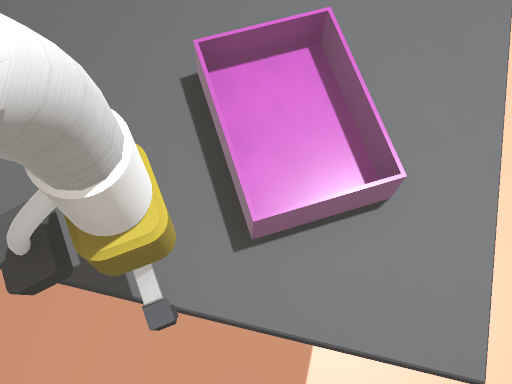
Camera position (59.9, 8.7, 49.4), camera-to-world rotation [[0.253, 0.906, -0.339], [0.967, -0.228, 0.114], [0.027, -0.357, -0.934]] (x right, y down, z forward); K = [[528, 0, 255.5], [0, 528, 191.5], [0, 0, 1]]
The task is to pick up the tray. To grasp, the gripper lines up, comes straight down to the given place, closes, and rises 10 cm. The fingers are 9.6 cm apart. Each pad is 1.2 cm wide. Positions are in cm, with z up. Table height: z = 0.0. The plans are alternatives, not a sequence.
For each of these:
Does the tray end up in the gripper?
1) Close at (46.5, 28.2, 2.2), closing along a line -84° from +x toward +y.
No.
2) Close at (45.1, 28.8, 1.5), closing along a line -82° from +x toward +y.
No.
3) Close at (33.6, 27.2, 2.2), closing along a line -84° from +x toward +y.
Yes.
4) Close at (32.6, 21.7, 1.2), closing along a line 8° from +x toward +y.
No.
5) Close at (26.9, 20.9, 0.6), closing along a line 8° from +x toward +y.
Yes.
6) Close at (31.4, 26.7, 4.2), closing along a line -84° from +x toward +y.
Yes.
